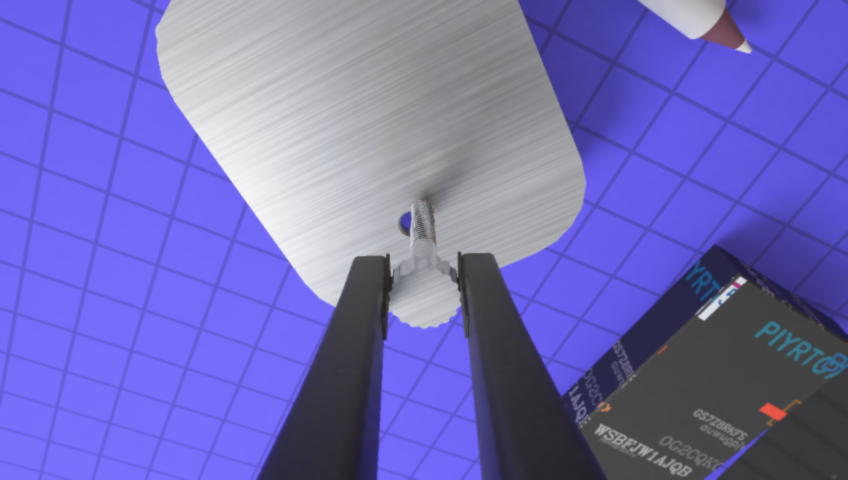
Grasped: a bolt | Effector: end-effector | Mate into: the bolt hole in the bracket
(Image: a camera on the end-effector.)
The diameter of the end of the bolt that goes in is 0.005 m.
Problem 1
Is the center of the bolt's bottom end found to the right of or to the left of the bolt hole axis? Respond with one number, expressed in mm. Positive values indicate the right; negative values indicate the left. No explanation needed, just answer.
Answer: 2.0

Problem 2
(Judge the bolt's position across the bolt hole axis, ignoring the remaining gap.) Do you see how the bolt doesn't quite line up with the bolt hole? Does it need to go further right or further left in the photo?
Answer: It needs to go further left.

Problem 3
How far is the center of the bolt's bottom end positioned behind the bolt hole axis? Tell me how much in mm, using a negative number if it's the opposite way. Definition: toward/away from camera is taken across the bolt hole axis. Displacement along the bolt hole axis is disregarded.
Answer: -3.5

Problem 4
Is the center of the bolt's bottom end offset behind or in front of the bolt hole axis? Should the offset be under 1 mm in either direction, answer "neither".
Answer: In front
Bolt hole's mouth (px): (413, 224)
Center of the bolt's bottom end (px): (422, 209)
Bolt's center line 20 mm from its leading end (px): (423, 259)
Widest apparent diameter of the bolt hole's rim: 26 px
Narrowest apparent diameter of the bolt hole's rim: 23 px
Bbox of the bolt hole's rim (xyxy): [400, 212, 426, 235]
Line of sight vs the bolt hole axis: 28 deg
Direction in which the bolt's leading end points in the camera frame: [-0.01, -0.50, 0.87]
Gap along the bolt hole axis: 0.2 mm
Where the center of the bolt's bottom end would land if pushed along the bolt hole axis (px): (422, 209)
